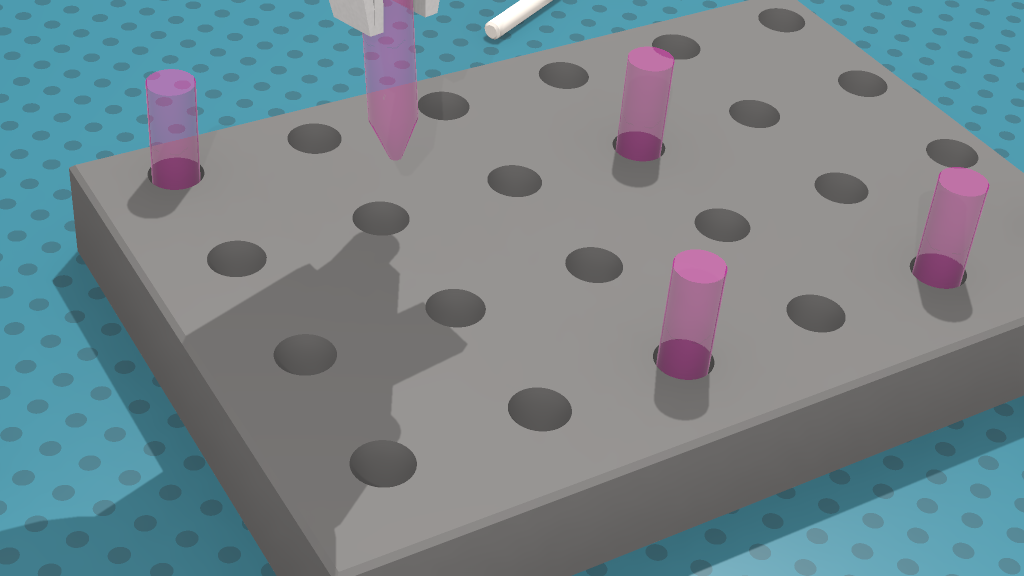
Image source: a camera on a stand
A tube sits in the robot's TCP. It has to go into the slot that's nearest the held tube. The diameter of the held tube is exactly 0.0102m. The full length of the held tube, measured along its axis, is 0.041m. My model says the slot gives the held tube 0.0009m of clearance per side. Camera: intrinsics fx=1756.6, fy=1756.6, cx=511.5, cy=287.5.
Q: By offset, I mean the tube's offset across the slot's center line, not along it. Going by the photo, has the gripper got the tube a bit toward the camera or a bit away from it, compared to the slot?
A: A bit away from the camera, 1.4 mm.
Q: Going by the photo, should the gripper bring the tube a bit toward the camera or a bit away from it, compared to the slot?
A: A bit toward the camera, 1.4 mm.
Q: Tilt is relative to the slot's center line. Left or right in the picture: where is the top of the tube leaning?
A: Left
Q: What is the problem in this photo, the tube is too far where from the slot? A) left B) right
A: B
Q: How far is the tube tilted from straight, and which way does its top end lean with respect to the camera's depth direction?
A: 6 degrees, top end away from the camera
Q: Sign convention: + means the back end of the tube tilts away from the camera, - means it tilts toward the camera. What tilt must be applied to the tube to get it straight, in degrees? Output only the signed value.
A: -6
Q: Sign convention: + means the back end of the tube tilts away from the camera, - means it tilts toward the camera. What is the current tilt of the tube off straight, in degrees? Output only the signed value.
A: +6
